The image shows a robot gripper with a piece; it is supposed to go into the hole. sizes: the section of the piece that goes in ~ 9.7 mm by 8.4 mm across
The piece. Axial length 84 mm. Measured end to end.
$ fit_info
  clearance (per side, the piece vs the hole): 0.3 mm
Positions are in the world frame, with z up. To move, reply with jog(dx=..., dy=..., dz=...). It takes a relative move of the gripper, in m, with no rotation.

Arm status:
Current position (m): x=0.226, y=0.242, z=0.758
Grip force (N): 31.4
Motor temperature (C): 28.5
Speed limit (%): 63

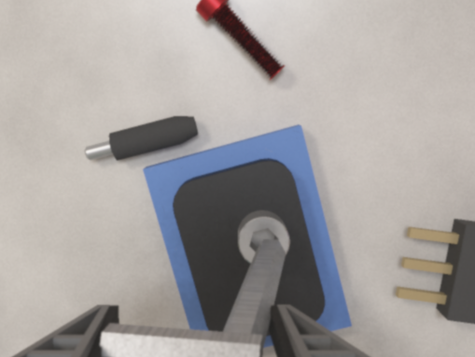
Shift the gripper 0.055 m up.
jog(dx=0.000, dy=0.000, dz=0.055)
